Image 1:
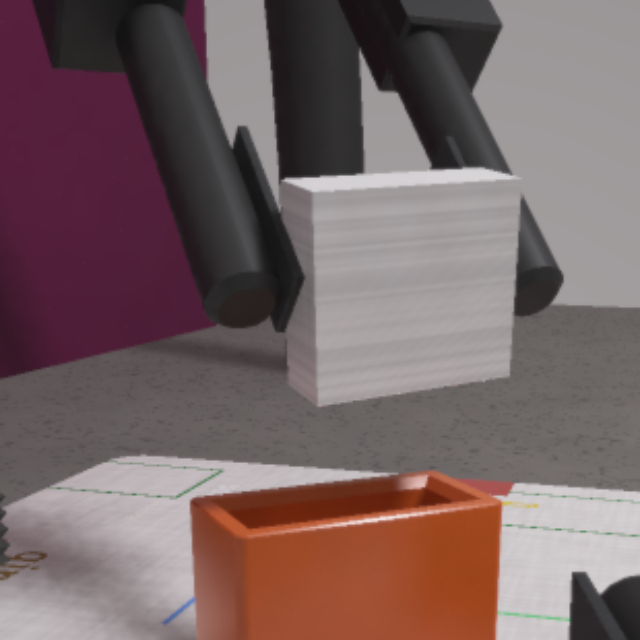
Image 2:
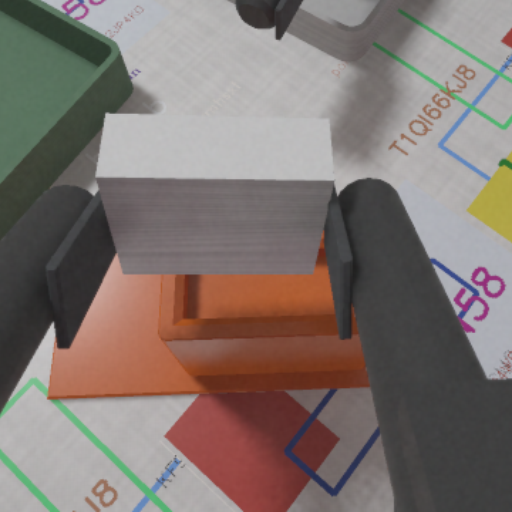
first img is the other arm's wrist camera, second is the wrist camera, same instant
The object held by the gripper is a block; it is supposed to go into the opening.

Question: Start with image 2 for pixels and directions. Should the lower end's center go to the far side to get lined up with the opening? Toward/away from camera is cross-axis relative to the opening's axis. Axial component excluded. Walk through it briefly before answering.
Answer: Image 2: lower end at (220, 245), opening at (271, 279)
Image 1: lower end at (400, 380), opening at (347, 499)
Let g be the gap along the axis, d the offset away from image 2's camera, and s the offset to the right in image 2
s ≈ -10.3 mm
In image 2 it looks 8.3 mm out along the axis: 0.3 g + 0.95 d + 0.1 s = 8.3
In image 1 it looks 22.6 mm out along the axis: 0.96 g - 0.22 d - 0.15 s = 22.6
Solving: g = 22.6 mm, d = 2.7 mm
So: no
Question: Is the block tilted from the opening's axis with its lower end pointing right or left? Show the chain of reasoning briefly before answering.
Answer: Lower end at (220, 245)
30 mm back along its center line: (218, 167)
If it were straight, that would be at (204, 188)
The difference has a component of 17.0 px right
At about 5.59 px/mm, that's 17.0 / 5.59 = 3.0 mm
Its back end leans asin(3.0 / 30) = 6° that way, so its lower end points left
So: left
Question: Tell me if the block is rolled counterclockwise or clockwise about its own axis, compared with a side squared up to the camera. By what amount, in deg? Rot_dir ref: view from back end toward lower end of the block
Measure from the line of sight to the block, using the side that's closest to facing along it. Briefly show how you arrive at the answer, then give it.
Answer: Across its lower end, its midline runs from (126, 245) to (311, 246)
Square to the camera, that would run from (126, 249) to (311, 242)
So it's rolled about 2° clockwise
So: clockwise, 2 degrees
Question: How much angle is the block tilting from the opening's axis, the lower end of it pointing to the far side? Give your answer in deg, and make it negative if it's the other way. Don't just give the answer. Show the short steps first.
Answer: If it were straight, the block would be seen about 21° from end-on
It's seen about 28° from end-on
Its back end leans 28 - 21 = 7° to the far side, so its lower end points to the near side
So: -7
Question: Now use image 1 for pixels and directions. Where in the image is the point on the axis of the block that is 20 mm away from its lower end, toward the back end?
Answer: (402, 273)
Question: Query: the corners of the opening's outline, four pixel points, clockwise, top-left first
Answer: (223, 501), (424, 478), (467, 497), (255, 524)
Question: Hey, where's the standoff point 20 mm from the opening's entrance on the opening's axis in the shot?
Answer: (347, 395)
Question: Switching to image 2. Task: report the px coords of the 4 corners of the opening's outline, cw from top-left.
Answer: (184, 249), (356, 244), (361, 311), (181, 317)
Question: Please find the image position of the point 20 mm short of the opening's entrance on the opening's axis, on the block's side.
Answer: (269, 252)
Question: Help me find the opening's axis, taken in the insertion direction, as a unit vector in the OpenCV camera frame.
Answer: [-0.03, 0.45, 0.89]
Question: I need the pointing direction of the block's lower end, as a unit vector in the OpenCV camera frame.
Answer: [-0.10, 0.58, 0.81]
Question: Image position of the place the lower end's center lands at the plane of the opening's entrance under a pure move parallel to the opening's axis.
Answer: (228, 277)
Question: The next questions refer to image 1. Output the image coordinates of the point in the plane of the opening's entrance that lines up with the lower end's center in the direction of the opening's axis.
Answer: (398, 494)
